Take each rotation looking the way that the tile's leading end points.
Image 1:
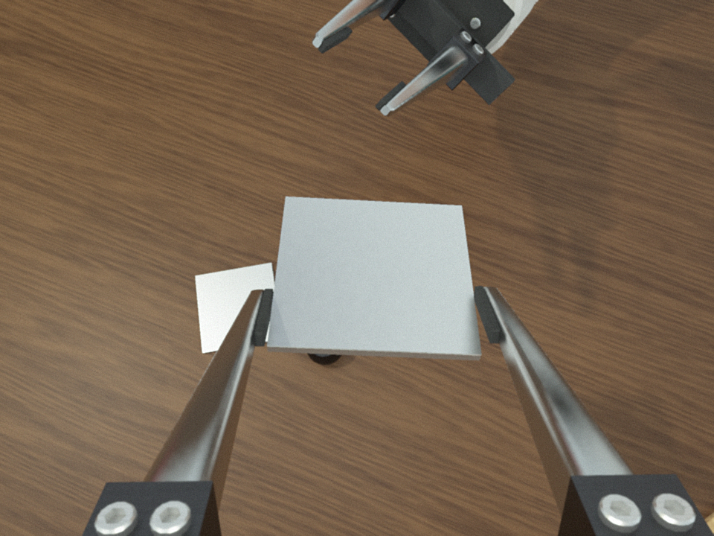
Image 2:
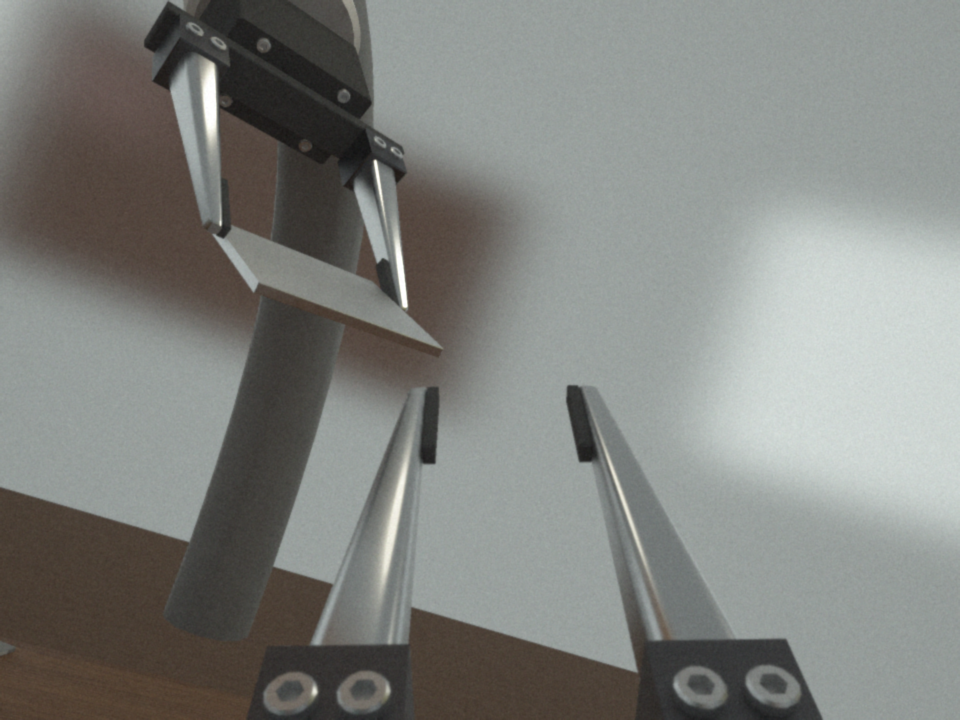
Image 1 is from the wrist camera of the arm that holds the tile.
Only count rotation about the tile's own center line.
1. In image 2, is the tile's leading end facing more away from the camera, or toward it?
Toward
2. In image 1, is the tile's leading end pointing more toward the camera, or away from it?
Away
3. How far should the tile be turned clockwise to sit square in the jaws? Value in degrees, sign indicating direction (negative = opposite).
-3
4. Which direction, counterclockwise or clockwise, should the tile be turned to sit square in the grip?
Counterclockwise
